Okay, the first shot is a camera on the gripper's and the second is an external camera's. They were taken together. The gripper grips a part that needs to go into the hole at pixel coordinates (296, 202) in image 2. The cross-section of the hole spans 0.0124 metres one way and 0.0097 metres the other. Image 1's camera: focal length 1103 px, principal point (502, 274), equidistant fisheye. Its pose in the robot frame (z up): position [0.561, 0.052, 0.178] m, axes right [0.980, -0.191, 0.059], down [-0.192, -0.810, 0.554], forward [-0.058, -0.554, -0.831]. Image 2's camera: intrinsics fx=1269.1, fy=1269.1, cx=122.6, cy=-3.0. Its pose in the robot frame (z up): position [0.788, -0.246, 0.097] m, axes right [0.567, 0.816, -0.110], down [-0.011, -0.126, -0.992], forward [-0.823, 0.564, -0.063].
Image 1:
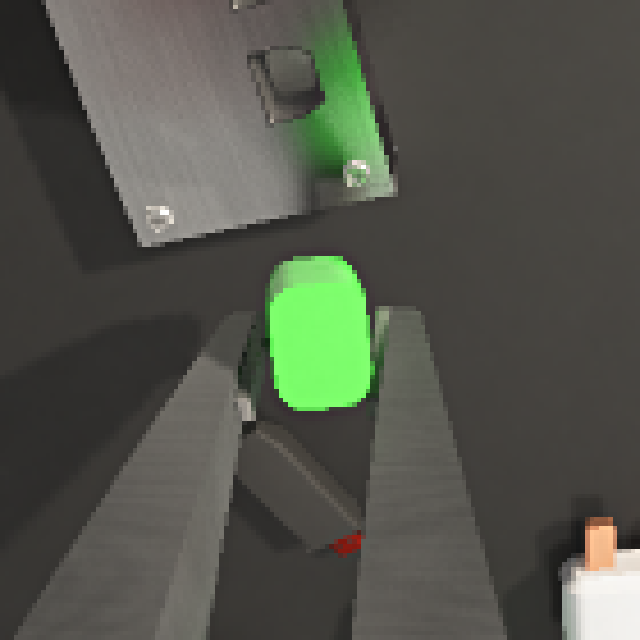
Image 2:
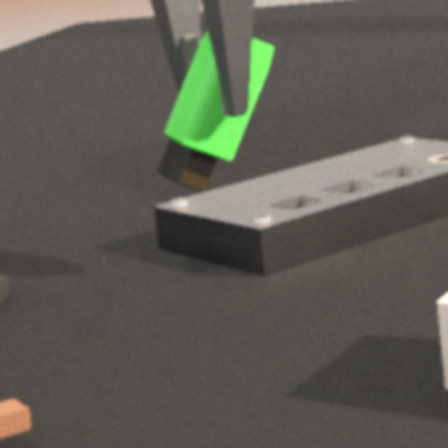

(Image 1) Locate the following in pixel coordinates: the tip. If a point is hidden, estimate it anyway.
(313, 304)
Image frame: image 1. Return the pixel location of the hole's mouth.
(287, 83)
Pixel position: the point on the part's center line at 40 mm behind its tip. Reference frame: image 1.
(319, 343)
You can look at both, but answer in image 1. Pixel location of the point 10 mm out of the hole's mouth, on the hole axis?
(280, 109)
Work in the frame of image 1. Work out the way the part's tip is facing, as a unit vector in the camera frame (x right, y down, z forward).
[-0.19, -0.10, 0.98]
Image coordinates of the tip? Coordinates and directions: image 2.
(183, 183)
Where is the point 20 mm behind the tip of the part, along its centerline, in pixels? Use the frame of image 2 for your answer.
(211, 113)
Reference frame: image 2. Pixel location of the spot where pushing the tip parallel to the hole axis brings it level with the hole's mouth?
(188, 229)
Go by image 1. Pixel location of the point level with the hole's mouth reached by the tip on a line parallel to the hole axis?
(319, 264)
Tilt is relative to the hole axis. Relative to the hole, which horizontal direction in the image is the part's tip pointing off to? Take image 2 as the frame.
Left
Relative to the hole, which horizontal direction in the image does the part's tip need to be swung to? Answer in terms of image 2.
Right
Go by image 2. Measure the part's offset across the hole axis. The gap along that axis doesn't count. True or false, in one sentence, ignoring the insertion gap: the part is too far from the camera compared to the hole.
False, it is not too far from the camera.
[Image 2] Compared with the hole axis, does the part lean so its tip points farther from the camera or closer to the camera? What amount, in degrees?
closer, 6 degrees
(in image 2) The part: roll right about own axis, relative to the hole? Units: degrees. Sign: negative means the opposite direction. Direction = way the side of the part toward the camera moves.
-10
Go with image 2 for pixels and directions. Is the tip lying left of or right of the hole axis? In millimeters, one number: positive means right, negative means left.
-30
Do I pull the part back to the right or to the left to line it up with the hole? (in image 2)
right
